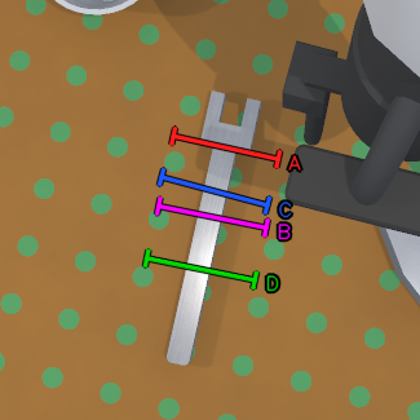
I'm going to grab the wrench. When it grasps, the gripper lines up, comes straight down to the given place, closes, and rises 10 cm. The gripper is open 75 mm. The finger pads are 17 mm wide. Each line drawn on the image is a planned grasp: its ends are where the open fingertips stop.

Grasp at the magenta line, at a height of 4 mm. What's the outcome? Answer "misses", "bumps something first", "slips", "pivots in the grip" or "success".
success
